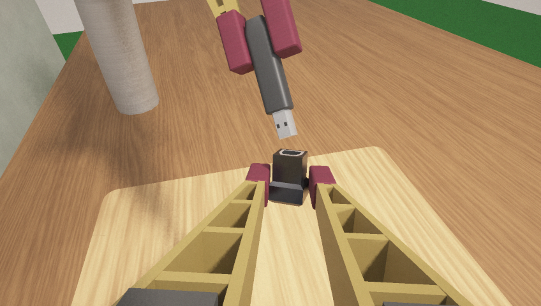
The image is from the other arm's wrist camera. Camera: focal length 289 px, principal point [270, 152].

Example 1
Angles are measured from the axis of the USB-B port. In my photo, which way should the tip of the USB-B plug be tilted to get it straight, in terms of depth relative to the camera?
Away from the camera
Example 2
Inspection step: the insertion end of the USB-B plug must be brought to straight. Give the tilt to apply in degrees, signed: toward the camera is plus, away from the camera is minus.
-13°
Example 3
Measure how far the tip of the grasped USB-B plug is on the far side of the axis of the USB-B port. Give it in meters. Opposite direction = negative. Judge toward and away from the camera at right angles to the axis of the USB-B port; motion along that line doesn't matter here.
-0.007
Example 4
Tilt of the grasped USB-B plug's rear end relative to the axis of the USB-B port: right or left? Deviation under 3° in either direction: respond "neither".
Left
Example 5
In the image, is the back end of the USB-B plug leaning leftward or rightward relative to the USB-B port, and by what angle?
Leftward, 18°
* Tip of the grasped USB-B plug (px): [287, 137]
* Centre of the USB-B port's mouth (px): [290, 152]
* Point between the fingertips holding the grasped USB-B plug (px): [266, 61]
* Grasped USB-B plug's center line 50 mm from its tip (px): [258, 29]
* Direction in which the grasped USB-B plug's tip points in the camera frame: [0.26, 0.96, 0.01]
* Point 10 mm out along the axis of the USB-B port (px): [291, 132]
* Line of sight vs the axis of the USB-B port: 76°
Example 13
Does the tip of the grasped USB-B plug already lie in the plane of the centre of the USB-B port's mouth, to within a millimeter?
No
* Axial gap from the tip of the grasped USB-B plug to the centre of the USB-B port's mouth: 0.009 m
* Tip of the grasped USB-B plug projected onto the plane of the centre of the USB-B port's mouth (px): [286, 156]
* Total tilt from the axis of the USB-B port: 22°
